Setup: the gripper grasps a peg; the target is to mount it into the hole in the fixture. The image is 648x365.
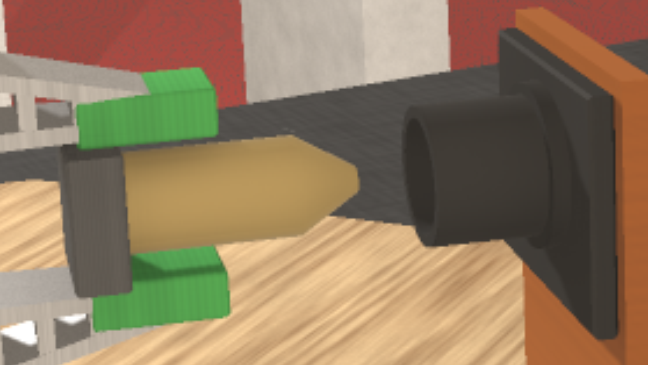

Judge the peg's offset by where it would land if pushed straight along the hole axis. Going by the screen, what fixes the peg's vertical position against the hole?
Bring it lower

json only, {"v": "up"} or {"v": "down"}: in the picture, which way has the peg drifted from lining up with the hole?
{"v": "up"}
